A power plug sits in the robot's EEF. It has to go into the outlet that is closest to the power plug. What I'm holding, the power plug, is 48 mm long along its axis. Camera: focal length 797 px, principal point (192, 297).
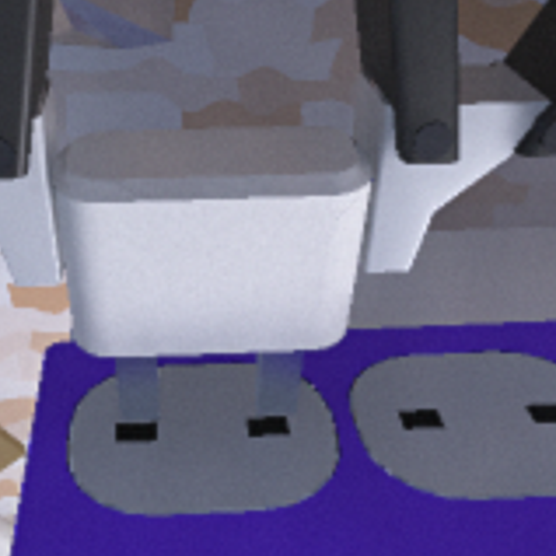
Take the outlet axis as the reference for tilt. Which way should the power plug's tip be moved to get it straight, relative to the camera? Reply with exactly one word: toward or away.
toward
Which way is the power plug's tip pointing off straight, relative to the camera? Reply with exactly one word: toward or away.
away
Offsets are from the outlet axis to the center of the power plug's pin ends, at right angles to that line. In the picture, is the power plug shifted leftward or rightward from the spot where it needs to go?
It's shifted rightward.
